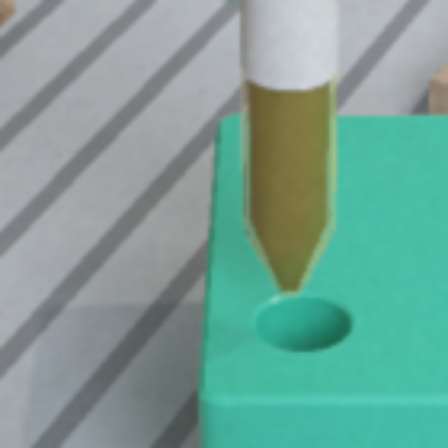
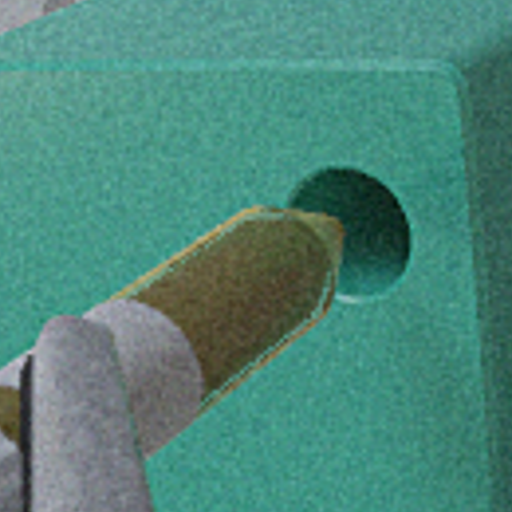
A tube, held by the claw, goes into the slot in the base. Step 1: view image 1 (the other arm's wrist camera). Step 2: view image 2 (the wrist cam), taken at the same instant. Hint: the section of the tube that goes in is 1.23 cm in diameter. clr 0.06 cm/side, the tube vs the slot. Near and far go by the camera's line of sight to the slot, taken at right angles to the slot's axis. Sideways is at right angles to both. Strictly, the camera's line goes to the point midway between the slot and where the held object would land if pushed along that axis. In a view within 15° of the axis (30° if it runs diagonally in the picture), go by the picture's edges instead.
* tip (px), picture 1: [289, 291]
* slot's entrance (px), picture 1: [302, 321]
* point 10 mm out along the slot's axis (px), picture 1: [302, 263]
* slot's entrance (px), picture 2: [347, 235]
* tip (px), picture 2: [329, 231]
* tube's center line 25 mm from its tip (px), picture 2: [198, 326]
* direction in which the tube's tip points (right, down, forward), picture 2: [0.57, -0.40, 0.71]
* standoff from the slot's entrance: 7 mm
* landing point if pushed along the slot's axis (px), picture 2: [361, 208]
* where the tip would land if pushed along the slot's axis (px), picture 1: [289, 333]
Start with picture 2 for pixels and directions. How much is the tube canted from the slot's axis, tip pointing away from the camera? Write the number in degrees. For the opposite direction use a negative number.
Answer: -1
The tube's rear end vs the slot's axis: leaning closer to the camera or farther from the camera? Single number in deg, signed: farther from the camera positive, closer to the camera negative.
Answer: +1
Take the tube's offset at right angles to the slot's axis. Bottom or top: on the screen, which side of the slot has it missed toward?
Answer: top
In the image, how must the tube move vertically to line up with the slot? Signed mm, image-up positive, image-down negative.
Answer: -1 mm
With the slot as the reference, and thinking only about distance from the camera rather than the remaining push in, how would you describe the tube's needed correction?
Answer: Further from the camera
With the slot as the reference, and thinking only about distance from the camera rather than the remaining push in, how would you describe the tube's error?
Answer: Closer to the camera than the target
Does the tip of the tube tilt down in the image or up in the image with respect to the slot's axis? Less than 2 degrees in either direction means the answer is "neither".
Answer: neither
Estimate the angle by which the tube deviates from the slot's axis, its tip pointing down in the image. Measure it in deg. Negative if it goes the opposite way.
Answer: -1
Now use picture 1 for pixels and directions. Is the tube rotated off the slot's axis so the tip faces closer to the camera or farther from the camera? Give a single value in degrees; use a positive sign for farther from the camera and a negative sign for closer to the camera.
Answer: -1
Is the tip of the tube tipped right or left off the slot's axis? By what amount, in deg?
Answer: 1 degree left
